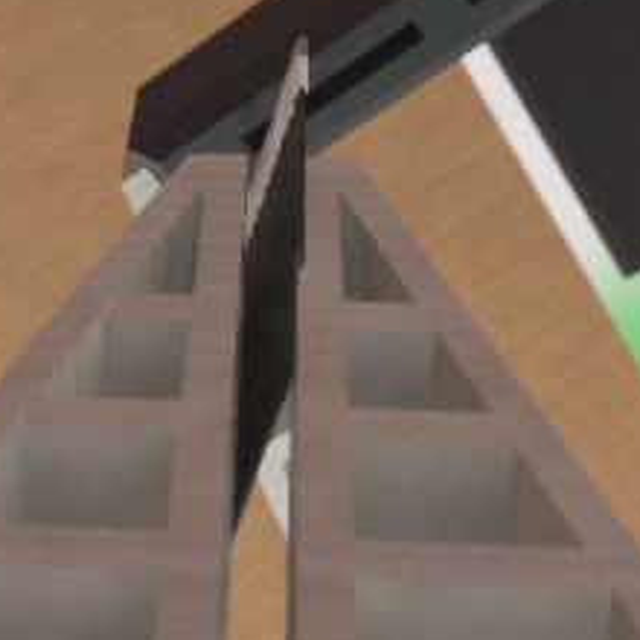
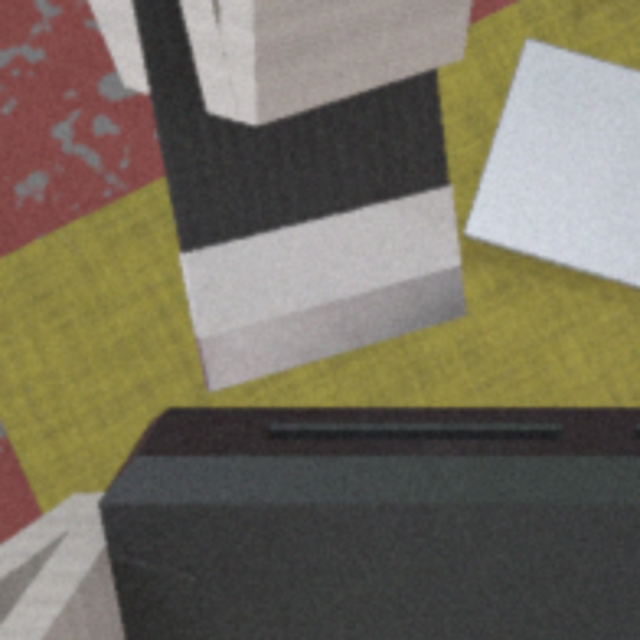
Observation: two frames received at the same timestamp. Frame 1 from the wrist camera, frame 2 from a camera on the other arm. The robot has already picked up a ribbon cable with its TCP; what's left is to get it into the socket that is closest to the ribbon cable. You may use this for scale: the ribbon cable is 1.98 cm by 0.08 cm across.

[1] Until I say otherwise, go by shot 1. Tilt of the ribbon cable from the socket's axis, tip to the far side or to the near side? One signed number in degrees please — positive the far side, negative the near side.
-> -1

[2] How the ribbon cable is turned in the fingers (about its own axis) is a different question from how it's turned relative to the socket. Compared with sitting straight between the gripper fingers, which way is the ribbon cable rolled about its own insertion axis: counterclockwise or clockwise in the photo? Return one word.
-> clockwise

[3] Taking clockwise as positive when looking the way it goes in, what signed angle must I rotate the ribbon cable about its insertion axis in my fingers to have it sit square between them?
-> -14°

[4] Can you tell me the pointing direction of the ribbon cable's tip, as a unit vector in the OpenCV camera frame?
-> [0.05, -0.50, 0.87]

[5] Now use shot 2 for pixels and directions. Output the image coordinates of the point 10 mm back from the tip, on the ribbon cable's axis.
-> (320,217)

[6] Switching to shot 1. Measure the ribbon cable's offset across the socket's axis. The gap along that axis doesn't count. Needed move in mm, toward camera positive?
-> 1 mm

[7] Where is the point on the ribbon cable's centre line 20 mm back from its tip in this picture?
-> (270,239)

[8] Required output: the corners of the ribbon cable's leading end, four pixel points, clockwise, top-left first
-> (299,35), (307,37), (251,210), (243,208)

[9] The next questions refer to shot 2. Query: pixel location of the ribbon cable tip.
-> (340,350)

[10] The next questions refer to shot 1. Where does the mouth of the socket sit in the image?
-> (330,89)

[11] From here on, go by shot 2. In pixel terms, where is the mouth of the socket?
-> (413,431)

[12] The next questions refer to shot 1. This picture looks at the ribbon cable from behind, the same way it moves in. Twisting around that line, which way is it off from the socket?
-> Counterclockwise.

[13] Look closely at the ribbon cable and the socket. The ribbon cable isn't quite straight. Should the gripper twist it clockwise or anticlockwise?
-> clockwise

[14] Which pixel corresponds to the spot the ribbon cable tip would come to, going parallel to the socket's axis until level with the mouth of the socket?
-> (274,100)

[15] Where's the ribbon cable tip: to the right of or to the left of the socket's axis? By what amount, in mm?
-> Left, 6 mm

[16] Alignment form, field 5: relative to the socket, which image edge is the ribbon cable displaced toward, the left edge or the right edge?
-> Left edge

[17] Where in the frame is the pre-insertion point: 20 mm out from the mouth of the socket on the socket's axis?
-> (336,191)

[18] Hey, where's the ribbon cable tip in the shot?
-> (274,125)

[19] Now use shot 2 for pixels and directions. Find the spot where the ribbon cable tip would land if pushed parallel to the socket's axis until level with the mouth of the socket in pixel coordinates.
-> (348,416)

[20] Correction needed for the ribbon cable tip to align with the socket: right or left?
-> Right

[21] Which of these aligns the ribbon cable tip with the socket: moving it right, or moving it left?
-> Right
